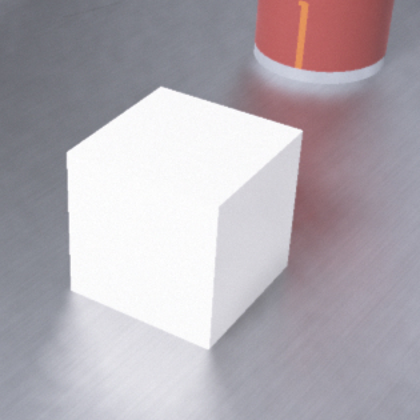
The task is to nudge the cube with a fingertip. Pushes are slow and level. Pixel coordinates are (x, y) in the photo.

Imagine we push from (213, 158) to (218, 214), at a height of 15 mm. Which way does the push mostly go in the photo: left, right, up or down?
down

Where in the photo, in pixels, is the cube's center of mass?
(183, 212)

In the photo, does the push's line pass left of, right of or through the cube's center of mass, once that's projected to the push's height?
Right of it

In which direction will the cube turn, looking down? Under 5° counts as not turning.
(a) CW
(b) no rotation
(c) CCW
a
